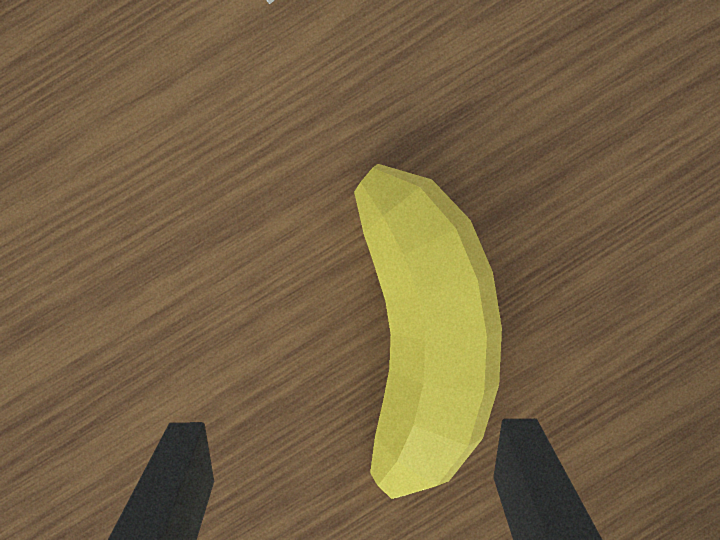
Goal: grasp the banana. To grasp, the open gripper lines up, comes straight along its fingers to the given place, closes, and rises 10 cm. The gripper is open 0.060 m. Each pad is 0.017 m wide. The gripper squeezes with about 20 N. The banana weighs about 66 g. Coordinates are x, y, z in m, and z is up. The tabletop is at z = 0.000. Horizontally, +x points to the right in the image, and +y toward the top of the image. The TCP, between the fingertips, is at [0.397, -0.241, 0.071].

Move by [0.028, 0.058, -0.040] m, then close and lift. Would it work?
No
